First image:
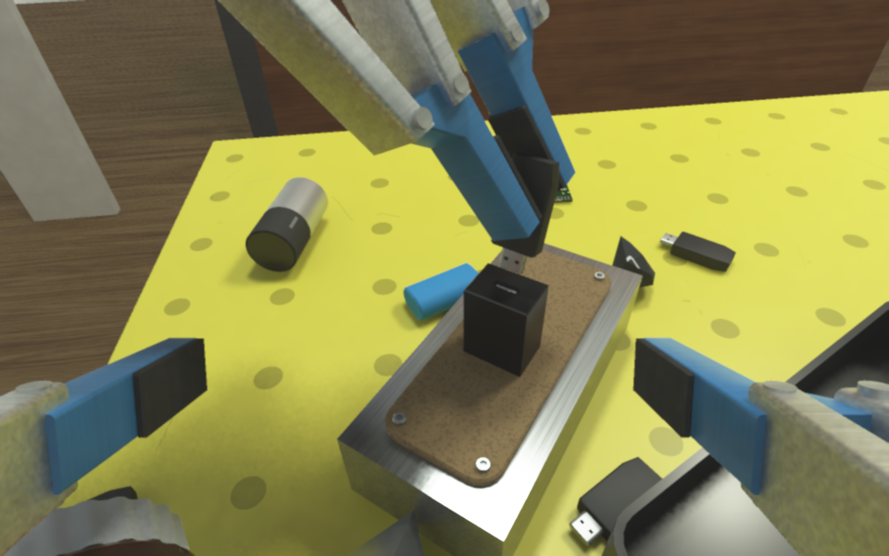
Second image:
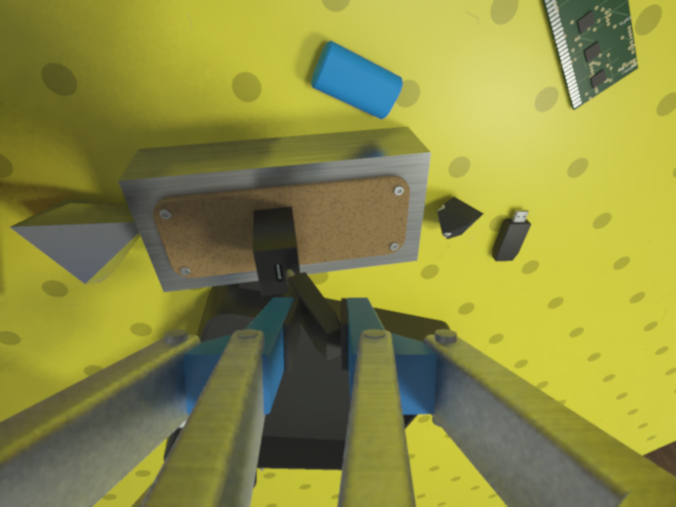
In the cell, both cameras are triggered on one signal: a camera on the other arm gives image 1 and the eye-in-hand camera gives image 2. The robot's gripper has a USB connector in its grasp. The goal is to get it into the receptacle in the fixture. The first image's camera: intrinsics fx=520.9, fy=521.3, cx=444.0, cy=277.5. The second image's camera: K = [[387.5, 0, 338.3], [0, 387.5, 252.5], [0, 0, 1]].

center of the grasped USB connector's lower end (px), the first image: (510, 269)
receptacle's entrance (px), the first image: (506, 287)
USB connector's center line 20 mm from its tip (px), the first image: (525, 206)
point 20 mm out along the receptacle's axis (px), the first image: (510, 233)
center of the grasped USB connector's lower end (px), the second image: (289, 277)
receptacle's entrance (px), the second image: (278, 273)
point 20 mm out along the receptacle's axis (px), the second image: (281, 312)
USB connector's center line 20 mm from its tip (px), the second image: (314, 313)
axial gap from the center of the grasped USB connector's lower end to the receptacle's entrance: 4.1 mm
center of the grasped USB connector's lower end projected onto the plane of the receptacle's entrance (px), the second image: (288, 270)
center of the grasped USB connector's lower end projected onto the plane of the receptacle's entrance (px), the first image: (510, 279)
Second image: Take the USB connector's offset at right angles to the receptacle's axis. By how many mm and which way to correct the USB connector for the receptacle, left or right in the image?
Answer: 3.7 mm left
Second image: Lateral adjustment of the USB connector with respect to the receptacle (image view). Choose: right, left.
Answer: Left
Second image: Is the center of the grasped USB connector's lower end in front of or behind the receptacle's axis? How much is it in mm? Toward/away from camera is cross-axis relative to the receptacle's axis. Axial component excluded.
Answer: 0.8 mm in front
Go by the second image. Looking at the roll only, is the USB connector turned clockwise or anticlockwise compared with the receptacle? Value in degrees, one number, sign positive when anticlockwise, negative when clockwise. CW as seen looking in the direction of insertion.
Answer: -1
